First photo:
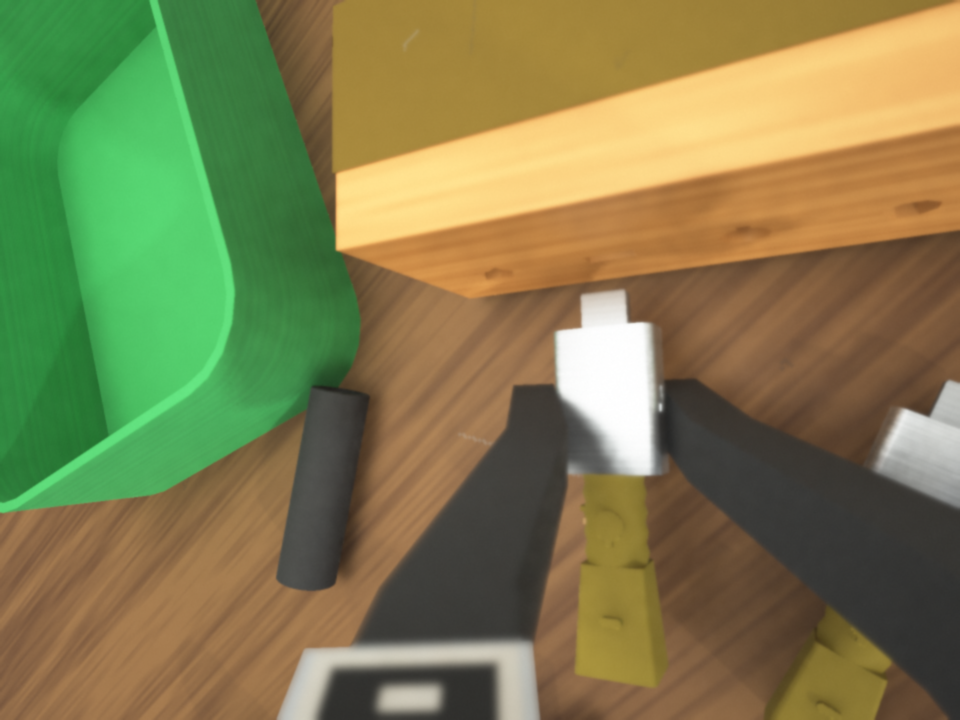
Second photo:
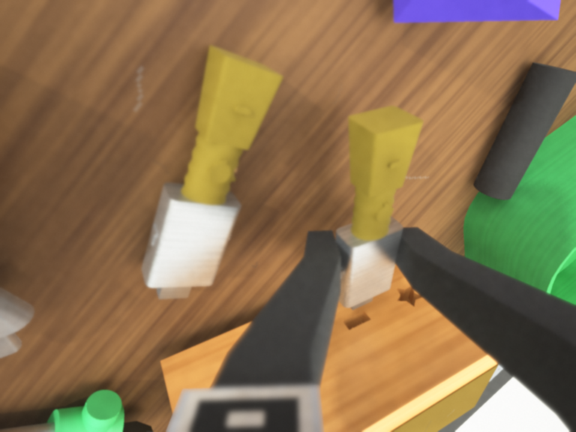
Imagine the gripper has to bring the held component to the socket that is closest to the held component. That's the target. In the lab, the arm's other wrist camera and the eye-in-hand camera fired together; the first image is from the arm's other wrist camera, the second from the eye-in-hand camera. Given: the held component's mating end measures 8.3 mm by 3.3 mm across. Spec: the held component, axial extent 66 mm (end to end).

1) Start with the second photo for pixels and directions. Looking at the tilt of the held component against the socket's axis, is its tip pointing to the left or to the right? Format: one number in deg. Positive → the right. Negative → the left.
-1

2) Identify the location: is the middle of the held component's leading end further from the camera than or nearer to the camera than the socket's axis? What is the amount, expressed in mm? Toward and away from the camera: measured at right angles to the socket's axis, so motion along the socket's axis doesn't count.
further, 2.8 mm

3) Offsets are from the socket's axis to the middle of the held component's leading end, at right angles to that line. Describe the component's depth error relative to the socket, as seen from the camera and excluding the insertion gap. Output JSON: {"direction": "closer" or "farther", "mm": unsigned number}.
{"direction": "farther", "mm": 2.8}

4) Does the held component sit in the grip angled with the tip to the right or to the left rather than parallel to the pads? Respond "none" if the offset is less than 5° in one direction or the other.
none

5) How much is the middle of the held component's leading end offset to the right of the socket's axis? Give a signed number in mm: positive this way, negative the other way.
0.2

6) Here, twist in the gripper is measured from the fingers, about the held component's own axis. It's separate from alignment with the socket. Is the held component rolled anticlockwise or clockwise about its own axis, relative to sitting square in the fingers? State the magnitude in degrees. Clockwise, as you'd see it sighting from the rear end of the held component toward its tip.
anticlockwise, 26°

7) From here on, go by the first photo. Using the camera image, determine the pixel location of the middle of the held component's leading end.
(605, 293)

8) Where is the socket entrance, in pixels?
(610, 256)

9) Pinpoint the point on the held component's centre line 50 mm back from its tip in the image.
(617, 571)

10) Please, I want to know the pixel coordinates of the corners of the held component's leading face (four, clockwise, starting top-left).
(582, 294), (623, 289), (628, 292), (587, 297)

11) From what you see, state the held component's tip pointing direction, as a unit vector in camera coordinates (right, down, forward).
[-0.02, -0.99, 0.12]

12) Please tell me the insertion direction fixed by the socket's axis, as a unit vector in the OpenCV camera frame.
[-0.03, -0.99, 0.12]

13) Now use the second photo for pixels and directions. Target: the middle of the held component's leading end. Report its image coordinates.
(359, 302)

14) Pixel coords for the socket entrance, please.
(356, 320)

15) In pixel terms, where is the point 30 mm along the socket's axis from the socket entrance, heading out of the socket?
(364, 258)

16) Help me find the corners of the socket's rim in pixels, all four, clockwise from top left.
(342, 321), (364, 311), (370, 319), (349, 330)

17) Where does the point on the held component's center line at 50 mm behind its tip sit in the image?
(376, 178)

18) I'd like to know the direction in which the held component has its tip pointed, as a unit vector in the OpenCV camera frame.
[0.02, 0.79, 0.61]

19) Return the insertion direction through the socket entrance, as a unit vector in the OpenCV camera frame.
[0.03, 0.80, 0.61]

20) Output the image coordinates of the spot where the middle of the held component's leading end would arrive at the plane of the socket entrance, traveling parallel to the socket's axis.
(358, 313)

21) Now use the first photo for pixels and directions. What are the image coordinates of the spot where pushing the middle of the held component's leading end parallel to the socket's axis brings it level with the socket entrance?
(603, 260)

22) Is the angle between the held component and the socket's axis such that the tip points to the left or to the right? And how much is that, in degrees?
right, 1°

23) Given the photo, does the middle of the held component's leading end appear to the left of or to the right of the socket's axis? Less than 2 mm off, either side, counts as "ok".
ok
